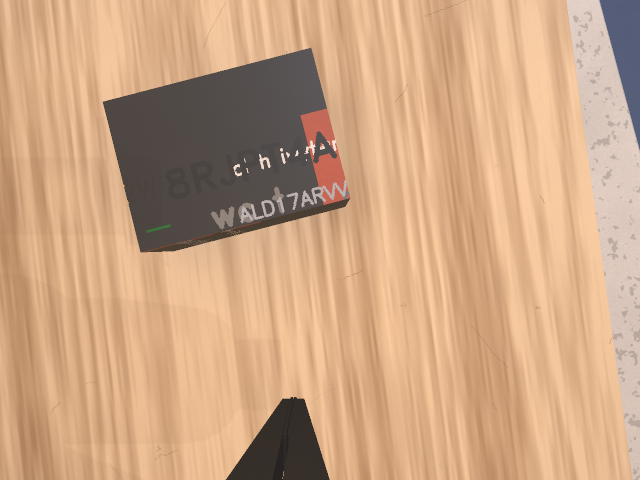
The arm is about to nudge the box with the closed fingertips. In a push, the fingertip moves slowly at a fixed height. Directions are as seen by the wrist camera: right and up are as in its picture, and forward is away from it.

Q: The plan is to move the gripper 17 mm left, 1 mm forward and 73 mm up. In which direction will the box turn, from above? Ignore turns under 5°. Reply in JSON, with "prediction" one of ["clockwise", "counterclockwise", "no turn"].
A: {"prediction": "no turn"}
